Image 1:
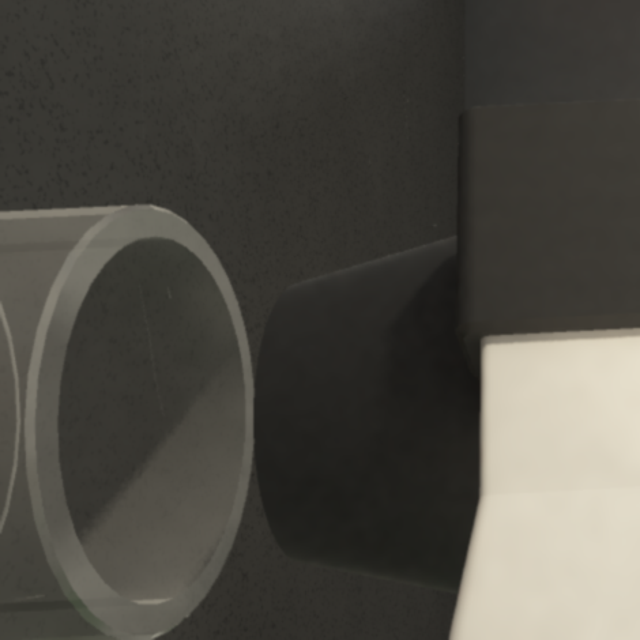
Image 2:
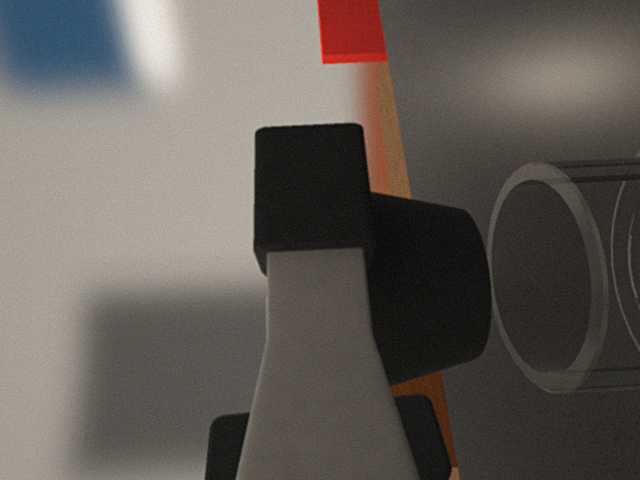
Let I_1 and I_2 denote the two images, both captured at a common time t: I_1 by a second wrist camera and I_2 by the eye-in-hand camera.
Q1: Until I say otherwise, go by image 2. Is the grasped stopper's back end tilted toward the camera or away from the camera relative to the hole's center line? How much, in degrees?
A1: 0 deg
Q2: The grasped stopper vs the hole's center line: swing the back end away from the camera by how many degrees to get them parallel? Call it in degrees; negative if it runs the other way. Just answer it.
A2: 0
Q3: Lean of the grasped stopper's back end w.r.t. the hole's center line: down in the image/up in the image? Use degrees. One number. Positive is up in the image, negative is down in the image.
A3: 0
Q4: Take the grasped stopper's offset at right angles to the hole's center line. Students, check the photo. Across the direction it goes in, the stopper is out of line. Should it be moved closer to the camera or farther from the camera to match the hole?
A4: Farther
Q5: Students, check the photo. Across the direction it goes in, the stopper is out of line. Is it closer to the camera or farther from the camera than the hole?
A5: Closer
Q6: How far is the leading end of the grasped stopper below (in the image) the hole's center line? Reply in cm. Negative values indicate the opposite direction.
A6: 0.1
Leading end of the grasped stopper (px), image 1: [308, 419]
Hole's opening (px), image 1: [172, 415]
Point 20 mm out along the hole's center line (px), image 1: [397, 403]
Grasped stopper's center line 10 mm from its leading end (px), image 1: [420, 413]
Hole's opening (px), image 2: [530, 275]
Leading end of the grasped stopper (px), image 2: [461, 282]
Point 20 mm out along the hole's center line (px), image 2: [410, 281]
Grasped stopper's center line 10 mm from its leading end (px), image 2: [400, 286]
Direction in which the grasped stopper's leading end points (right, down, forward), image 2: [1.00, -0.05, 0.01]
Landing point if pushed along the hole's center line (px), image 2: [533, 279]
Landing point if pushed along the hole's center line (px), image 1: [174, 426]
